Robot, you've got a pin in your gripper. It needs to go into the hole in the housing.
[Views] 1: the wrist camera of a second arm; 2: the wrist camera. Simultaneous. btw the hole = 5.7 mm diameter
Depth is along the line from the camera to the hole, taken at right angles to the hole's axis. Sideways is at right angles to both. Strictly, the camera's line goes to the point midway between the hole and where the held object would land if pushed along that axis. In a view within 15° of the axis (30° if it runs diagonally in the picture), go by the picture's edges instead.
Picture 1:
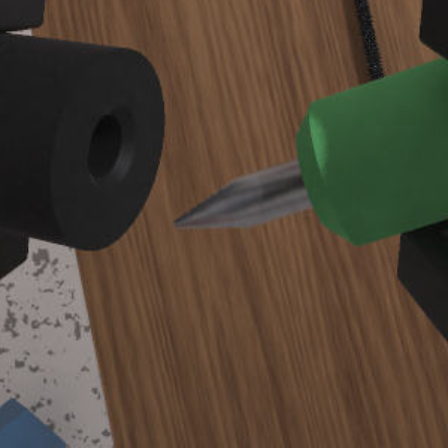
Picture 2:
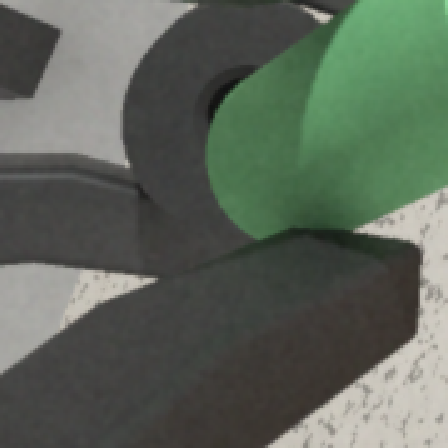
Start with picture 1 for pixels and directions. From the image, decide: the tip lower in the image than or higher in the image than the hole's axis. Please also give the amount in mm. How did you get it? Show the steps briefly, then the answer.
Tip at x=175, y=224, hole at x=113, y=147
Gap along the axis ≈ 6.8 mm
Pushed straight in, it lands at x=111, y=210
Its miss has a component of 62.1 px toward the bottom of the picture
Scale that way ≈ 11.55 px/mm
Offset = 62.1 / 11.55 = 5.4 mm
=> Lower, 5.4 mm
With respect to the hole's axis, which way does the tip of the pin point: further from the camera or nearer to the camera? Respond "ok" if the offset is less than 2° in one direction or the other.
Nearer
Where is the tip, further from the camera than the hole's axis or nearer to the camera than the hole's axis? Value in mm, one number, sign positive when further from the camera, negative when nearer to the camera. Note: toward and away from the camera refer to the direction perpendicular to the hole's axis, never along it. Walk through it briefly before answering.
Tip at x=175, y=224, hole at x=113, y=147
Gap along the axis ≈ 6.8 mm
Pushed straight in, it lands at x=111, y=210
Its miss has a component of 12.4 px further from the camera
Scale that way ≈ 5.83 px/mm
Offset = 12.4 / 5.83 = 2.1 mm
=> 2.1
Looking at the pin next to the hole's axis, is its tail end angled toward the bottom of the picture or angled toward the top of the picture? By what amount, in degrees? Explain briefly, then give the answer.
Tip at x=175, y=224
20 mm back along its center line: x=389, y=154
If it were straight, that would be at x=394, y=272
The difference has a component of 115.0 px toward the top of the picture
At about 12.79 px/mm, that's 115.0 / 12.79 = 9.0 mm
Its tail end leans asin(9.0 / 20) = 27° that way, so its tip points toward the bottom of the picture
=> Up, 27°
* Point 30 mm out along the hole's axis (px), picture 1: x=438, y=207
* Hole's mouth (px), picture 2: x=244, y=114
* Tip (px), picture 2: x=219, y=200
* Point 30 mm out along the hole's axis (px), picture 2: x=246, y=162
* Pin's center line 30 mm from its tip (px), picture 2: x=393, y=98
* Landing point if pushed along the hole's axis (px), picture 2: x=220, y=187
